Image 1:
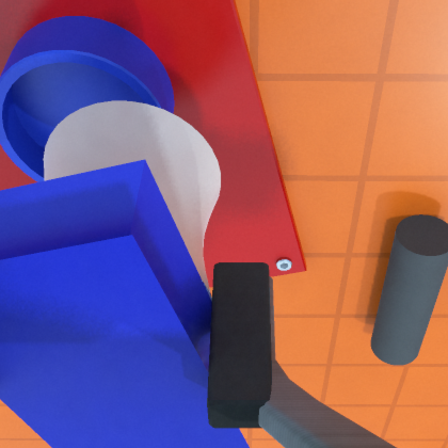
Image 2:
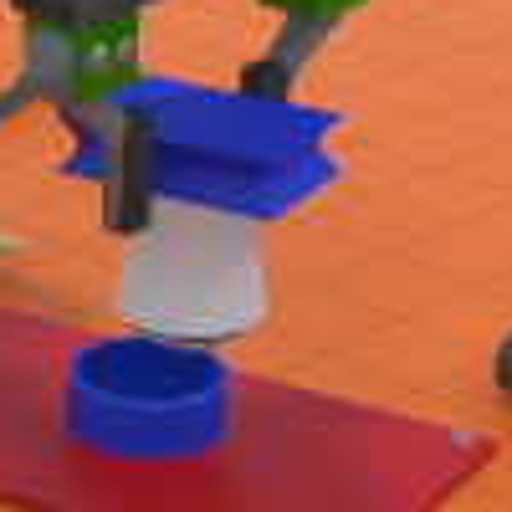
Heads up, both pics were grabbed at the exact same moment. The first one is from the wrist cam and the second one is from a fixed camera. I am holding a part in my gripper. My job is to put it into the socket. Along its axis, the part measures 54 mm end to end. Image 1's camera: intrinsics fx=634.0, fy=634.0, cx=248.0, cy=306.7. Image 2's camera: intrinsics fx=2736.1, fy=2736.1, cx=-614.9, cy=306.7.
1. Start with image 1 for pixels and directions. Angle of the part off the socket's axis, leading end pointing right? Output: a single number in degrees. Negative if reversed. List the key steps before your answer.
Leading end at (138, 151)
50 mm back along its center line: (100, 356)
If it were straight, that would be at (101, 356)
The difference has a component of 0.5 px left
At about 6.81 px/mm, that's 0.5 / 6.81 = 0.1 mm
Its tail end leans asin(0.1 / 50) = 0° that way
Final answer: 0
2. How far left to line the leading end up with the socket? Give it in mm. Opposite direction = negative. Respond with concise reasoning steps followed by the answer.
Leading end at (138, 151), socket at (81, 133)
Gap along the axis ≈ 4.5 mm
Pushed straight in, it lands at (140, 137)
Its miss has a component of 58.7 px right
Scale that way ≈ 5.09 px/mm
Offset = 58.7 / 5.09 = 11.5 mm
Final answer: 11.5
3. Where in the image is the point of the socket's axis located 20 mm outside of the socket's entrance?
(63, 198)
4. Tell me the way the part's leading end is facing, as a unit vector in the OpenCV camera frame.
[0.00, -0.77, 0.63]
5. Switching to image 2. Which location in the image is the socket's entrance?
(146, 369)
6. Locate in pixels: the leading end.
(188, 337)
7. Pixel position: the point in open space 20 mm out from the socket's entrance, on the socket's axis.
(149, 289)
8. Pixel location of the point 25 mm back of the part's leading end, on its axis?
(192, 237)
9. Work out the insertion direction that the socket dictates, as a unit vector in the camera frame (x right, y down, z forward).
[0.08, 0.90, 0.42]
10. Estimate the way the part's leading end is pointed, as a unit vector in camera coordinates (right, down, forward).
[0.08, 0.90, 0.42]
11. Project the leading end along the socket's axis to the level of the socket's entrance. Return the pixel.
(187, 354)
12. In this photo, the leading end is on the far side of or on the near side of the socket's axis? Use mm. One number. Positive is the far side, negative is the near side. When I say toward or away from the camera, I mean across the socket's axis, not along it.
8.2
